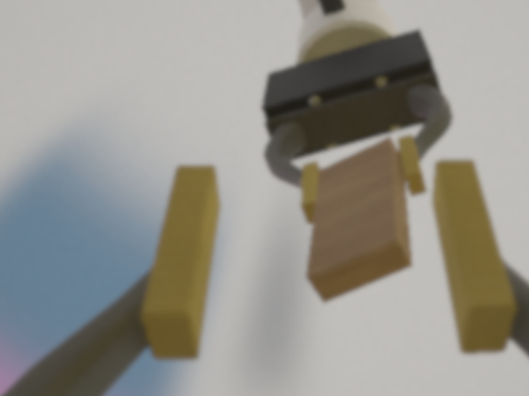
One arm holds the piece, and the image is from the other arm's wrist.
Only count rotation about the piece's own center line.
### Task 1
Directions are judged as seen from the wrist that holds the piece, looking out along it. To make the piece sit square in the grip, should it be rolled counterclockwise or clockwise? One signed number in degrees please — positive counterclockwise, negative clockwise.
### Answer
11.5
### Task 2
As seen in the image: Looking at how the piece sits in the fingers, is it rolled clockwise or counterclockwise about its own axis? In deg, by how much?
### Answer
11.5° counterclockwise
